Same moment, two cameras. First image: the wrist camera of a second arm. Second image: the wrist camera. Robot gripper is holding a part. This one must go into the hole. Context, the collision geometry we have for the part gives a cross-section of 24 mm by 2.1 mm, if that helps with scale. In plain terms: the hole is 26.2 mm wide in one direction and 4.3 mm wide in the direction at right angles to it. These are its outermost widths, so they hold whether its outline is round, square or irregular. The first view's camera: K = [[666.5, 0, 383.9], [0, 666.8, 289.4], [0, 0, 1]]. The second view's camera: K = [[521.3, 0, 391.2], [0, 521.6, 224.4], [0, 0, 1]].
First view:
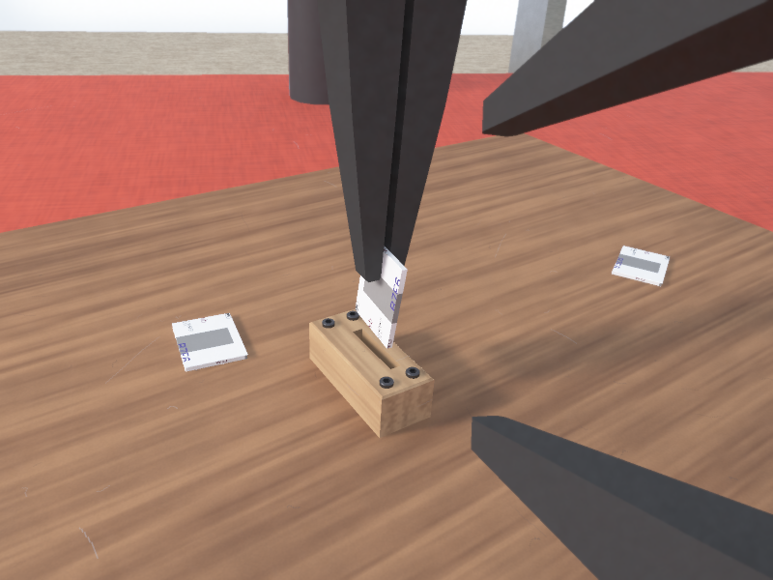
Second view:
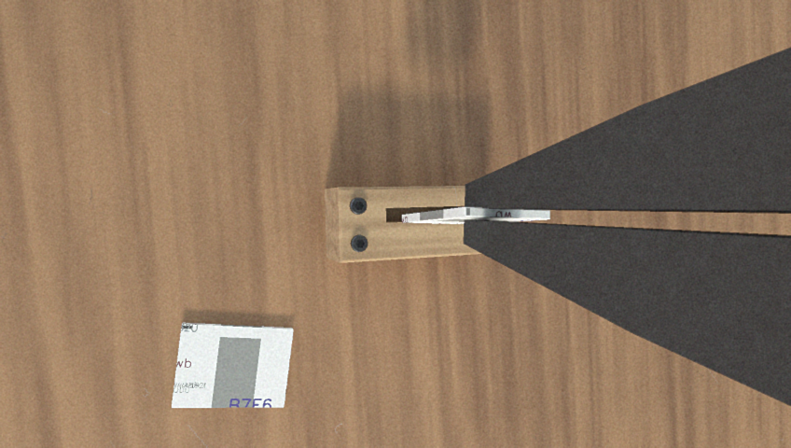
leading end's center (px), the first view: [372, 328]
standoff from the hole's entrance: 9.1 mm
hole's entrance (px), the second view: [426, 214]
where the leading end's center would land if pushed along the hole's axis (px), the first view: [372, 349]
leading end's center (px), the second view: [439, 219]
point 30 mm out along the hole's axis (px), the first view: [379, 276]
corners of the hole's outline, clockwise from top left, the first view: [352, 331], [362, 328], [400, 365], [390, 369]
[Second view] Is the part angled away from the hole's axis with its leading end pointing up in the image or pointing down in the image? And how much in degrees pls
4° down
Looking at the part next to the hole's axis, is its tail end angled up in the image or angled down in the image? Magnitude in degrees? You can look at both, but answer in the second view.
4° up
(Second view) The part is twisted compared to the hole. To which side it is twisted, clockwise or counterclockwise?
Clockwise
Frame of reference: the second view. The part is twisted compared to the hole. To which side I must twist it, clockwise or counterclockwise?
Counterclockwise
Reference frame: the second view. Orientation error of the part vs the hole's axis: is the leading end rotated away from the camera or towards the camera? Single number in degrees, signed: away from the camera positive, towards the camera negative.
-4
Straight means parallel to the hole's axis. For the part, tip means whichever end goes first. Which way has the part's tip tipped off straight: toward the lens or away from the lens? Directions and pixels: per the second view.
Toward the lens, by 4°.
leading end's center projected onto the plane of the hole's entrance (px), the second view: [426, 219]
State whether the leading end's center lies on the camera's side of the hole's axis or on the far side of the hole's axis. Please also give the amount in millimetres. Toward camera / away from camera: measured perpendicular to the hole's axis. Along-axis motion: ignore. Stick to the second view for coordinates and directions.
0.1 mm to the camera's side
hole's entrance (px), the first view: [375, 348]
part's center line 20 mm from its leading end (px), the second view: [479, 216]
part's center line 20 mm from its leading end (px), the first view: [381, 281]
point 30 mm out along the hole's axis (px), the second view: [476, 215]
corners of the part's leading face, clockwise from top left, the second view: [401, 214], [474, 217], [474, 224], [401, 222]
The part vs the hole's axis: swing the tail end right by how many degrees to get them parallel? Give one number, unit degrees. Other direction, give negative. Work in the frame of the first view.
-6
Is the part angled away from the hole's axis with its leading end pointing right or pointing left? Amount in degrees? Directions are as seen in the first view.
6° left
